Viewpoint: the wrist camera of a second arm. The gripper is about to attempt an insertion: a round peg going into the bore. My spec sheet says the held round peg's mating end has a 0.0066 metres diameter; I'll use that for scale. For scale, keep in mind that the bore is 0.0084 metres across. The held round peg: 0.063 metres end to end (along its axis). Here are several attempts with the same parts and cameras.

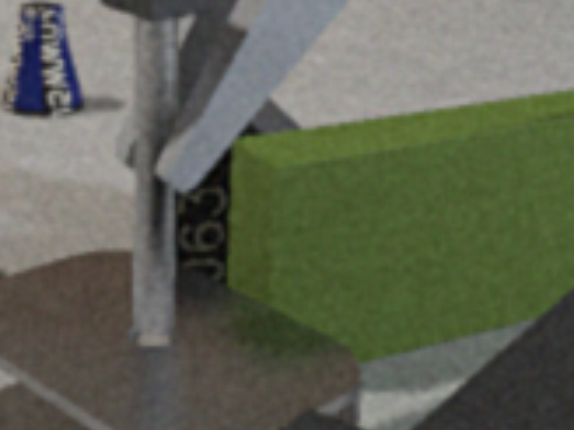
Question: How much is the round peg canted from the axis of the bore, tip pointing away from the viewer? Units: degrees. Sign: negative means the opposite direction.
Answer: 0

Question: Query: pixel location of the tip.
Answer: (153, 326)

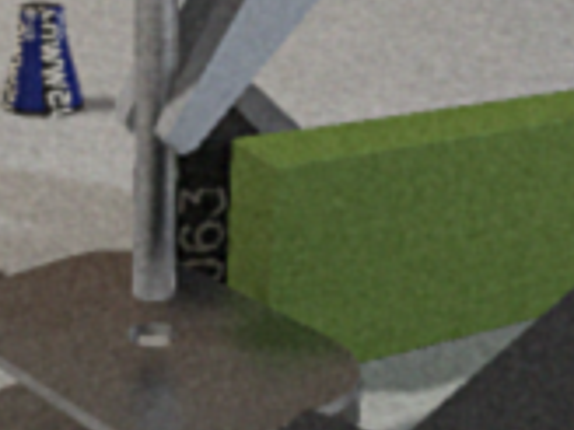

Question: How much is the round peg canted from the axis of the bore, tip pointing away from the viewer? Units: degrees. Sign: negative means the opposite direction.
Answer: 0

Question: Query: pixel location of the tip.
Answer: (153, 292)

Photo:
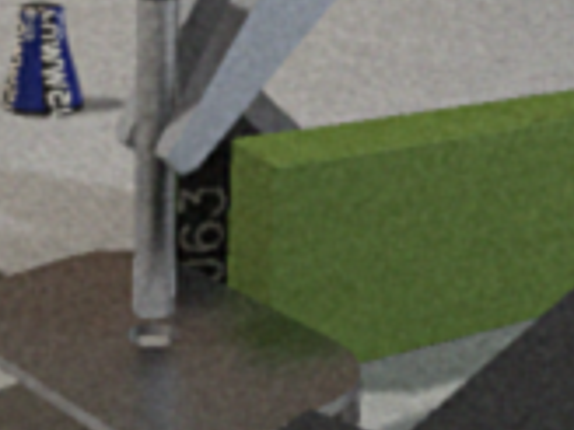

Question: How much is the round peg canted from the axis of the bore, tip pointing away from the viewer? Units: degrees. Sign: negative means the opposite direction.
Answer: 0

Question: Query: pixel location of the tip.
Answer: (153, 309)

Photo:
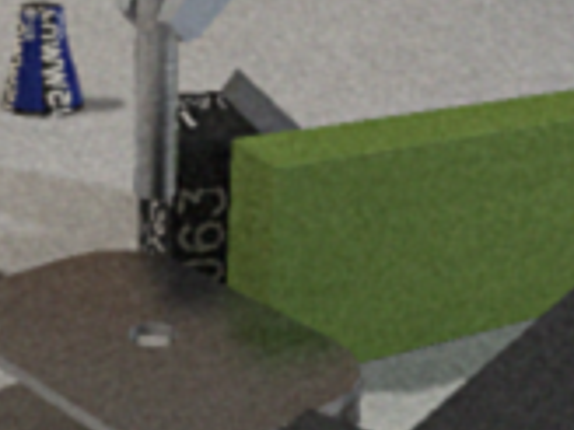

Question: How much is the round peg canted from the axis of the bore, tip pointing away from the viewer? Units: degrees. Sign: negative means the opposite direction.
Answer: 0

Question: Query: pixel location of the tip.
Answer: (154, 191)

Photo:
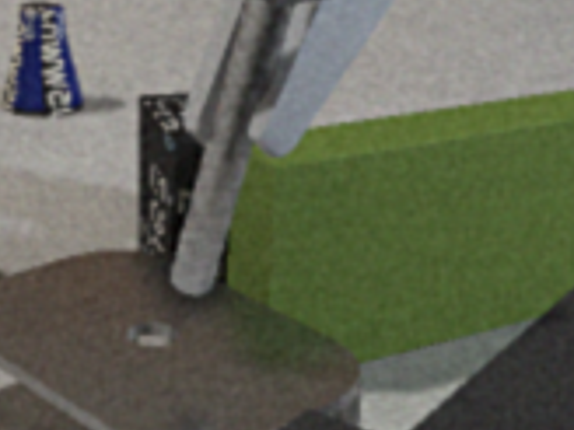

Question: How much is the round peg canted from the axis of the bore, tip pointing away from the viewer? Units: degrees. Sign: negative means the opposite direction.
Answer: 14

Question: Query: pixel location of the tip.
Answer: (191, 281)
